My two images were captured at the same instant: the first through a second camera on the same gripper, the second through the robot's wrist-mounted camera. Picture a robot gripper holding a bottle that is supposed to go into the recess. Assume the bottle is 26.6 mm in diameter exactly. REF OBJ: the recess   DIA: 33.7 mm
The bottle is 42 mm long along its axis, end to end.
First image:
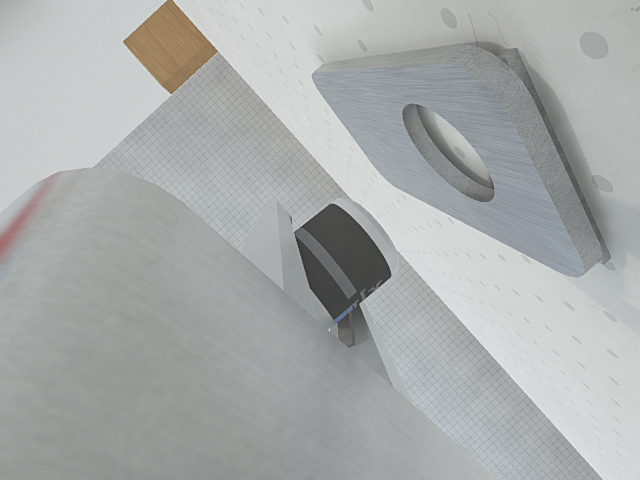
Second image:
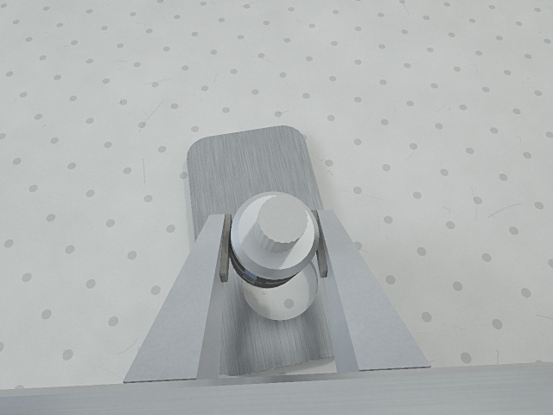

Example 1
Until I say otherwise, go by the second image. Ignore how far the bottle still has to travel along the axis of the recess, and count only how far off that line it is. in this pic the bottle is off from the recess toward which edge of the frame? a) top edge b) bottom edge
a
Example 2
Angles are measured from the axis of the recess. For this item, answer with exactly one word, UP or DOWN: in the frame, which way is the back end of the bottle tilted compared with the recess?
DOWN
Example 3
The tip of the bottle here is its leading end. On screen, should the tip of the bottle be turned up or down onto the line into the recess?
down
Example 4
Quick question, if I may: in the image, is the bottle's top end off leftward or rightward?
It is off 8.4° rightward.
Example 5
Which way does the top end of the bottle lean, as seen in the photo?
Right
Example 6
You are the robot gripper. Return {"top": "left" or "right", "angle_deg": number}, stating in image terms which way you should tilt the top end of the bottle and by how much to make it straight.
{"top": "left", "angle_deg": 8.4}
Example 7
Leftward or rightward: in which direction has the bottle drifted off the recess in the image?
Leftward
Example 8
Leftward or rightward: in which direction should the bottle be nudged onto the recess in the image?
Rightward
